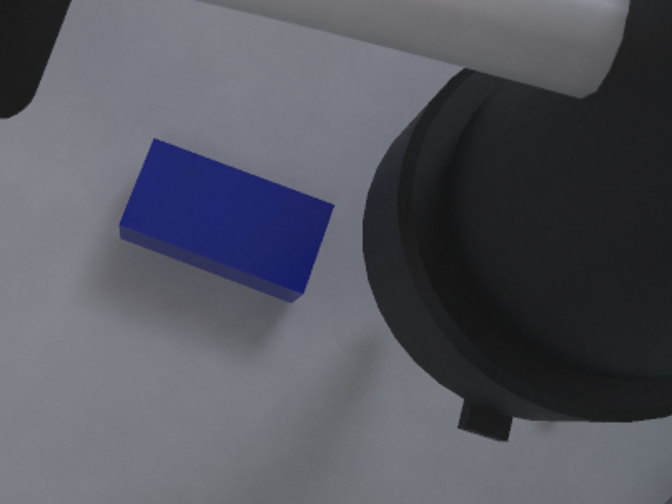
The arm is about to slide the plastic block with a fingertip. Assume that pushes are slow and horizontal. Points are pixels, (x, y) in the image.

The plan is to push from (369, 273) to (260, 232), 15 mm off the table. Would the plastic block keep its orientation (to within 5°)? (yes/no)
yes

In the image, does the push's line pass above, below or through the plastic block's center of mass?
Through it

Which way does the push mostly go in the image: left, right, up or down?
left
